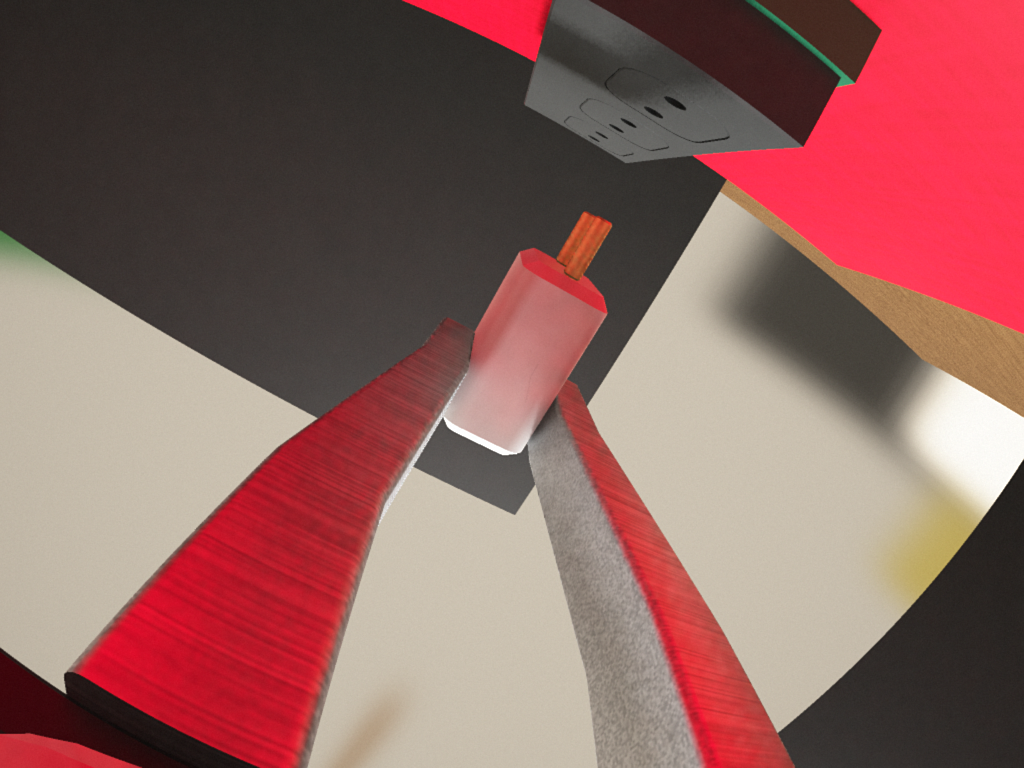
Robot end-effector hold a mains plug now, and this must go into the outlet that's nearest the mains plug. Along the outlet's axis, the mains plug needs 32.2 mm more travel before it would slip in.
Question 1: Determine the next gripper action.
It's lined up and straight, so slide it straight in.
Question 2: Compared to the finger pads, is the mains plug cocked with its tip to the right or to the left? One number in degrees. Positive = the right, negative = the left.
0
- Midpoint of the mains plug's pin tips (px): (597, 216)
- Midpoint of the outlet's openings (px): (663, 108)
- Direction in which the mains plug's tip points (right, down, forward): [0.49, -0.81, -0.32]
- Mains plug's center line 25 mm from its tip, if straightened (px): (546, 303)
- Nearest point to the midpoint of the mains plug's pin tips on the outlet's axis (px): (598, 217)
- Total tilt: 0°
